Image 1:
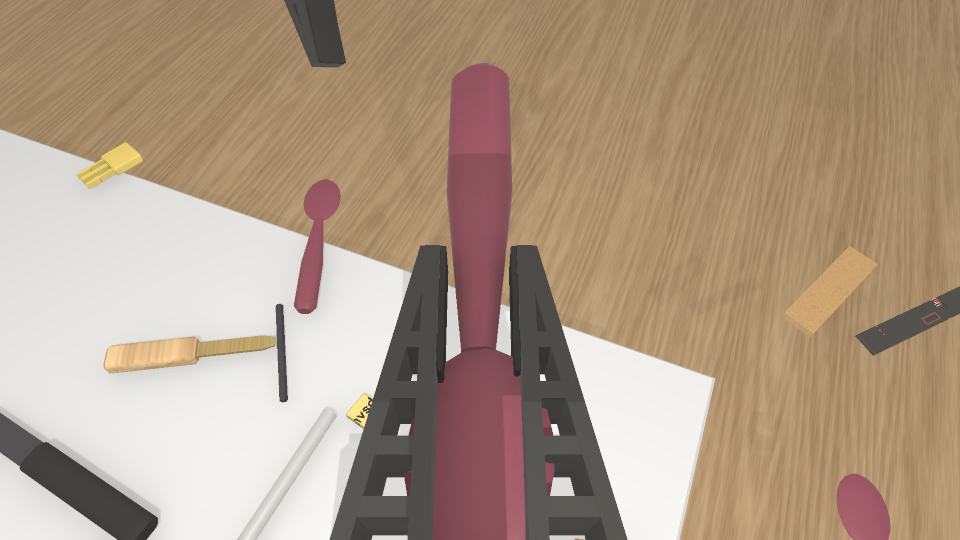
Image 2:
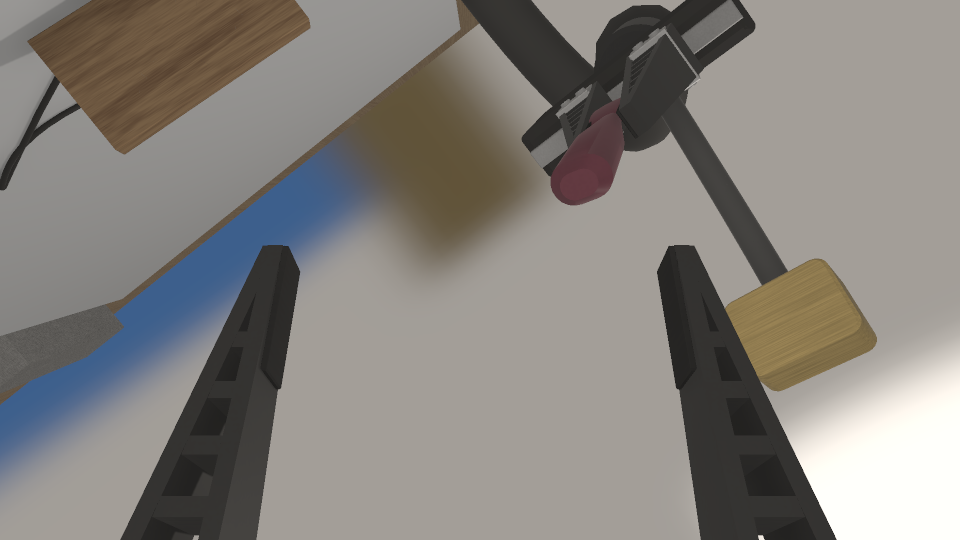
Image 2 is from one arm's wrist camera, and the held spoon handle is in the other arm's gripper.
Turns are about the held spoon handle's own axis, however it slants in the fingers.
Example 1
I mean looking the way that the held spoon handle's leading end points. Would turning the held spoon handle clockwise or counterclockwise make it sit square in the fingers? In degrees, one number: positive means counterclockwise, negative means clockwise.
-14
